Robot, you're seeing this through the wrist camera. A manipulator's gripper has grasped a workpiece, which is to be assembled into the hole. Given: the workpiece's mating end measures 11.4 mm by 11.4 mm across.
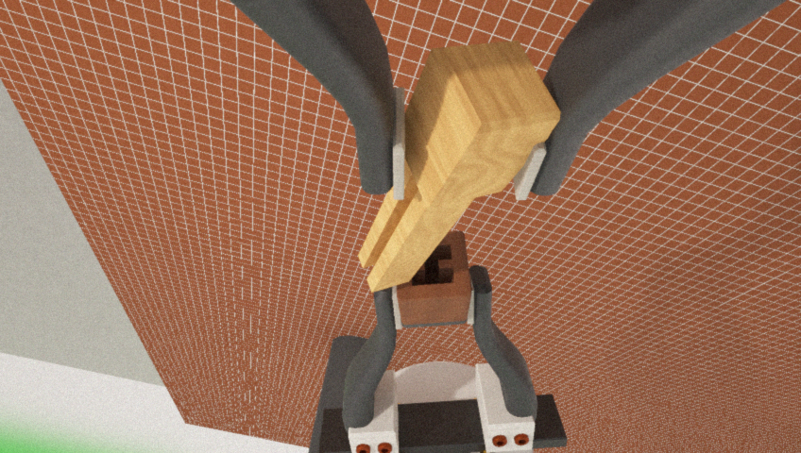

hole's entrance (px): [431, 264]
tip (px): [383, 269]
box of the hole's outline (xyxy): [409, 244, 454, 284]
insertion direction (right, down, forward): [0.06, 0.48, 0.88]
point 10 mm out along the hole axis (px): [431, 249]
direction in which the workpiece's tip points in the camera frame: [-0.26, 0.44, 0.86]
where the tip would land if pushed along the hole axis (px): [384, 274]
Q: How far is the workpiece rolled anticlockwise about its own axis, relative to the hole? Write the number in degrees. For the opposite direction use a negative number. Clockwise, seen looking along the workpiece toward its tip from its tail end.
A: 19
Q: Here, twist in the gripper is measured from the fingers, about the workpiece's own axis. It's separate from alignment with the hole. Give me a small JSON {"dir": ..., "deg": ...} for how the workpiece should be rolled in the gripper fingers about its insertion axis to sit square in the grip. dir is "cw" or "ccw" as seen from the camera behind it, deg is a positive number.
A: {"dir": "cw", "deg": 22}
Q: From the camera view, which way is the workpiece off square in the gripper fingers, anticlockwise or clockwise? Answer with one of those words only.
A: anticlockwise
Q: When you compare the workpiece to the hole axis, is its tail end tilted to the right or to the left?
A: right
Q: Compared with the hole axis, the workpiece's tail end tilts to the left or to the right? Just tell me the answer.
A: right
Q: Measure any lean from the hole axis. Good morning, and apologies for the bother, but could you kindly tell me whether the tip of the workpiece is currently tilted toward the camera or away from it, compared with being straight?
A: Away
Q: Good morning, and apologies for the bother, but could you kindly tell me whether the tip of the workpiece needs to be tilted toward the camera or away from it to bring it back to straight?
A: Toward
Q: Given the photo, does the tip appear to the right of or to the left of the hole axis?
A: left
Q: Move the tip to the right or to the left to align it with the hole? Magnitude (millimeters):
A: 14 mm right
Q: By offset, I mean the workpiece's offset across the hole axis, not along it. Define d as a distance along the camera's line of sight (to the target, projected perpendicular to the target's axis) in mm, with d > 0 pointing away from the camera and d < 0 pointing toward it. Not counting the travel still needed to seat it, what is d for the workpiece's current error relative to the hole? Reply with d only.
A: -1
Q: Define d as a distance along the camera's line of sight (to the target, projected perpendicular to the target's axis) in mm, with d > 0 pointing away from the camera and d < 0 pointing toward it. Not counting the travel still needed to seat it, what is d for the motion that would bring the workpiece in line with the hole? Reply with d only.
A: 1
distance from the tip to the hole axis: 14 mm
